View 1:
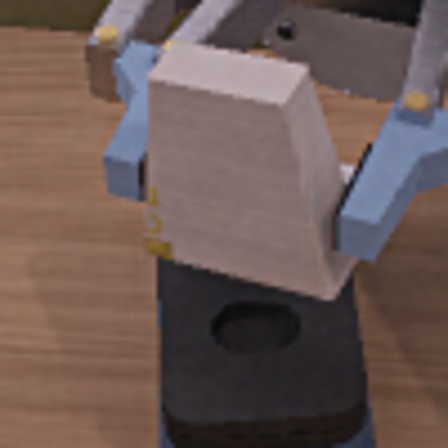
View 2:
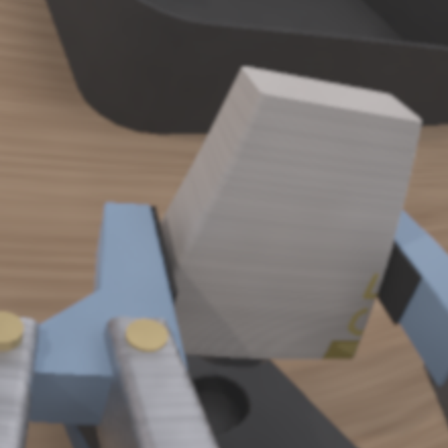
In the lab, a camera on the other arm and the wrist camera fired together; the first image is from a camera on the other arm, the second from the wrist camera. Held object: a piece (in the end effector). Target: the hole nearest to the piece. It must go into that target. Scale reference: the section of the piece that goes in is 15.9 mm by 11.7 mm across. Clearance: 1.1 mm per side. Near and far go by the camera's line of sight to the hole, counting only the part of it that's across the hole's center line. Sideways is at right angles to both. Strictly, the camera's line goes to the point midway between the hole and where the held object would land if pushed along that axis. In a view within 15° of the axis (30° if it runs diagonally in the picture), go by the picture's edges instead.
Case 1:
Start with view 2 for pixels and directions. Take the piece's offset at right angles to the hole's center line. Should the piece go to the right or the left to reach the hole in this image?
The right
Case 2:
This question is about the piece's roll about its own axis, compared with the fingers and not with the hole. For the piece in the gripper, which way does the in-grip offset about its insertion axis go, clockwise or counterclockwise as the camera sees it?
clockwise
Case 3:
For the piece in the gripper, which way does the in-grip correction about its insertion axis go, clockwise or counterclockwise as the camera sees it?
counterclockwise
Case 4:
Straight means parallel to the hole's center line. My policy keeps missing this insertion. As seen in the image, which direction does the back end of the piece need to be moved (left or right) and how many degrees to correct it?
Left, 3 degrees
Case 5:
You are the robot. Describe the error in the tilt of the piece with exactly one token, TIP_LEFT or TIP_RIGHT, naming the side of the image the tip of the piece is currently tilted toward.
TIP_LEFT
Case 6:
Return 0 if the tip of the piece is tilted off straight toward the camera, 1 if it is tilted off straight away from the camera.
0
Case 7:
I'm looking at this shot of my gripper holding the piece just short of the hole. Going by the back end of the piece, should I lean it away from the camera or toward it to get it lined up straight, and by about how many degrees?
Toward the camera, 2°
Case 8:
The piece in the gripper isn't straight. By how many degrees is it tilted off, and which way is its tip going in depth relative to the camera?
2°, tip toward the camera
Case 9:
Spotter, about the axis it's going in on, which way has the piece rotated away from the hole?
Clockwise
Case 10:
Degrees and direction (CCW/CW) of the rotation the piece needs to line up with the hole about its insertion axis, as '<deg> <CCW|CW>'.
28 CCW
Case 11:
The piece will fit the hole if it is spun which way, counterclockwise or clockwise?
counterclockwise
